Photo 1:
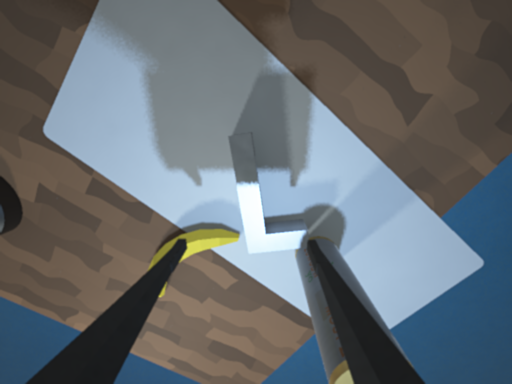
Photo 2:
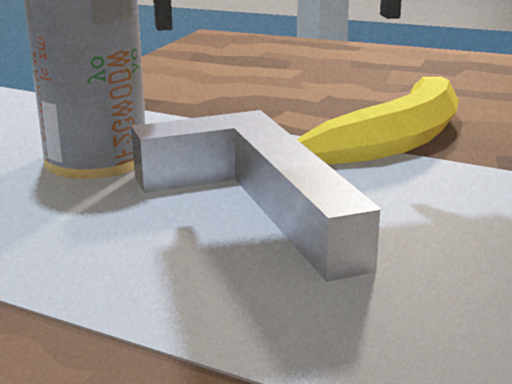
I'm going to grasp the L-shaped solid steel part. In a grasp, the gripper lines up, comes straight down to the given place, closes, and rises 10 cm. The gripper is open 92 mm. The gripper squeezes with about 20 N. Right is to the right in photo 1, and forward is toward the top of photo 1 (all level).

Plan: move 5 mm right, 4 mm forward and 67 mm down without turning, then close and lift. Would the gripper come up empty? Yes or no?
No

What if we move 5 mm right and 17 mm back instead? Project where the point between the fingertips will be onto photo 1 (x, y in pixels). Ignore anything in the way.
(253, 263)

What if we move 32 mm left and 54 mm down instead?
(219, 214)

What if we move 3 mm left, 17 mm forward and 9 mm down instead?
(243, 218)

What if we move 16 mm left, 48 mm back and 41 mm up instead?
(218, 343)

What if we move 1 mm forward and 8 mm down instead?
(247, 237)

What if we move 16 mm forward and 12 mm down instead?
(247, 217)

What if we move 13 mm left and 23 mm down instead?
(233, 228)

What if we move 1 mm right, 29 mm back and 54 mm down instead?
(251, 239)
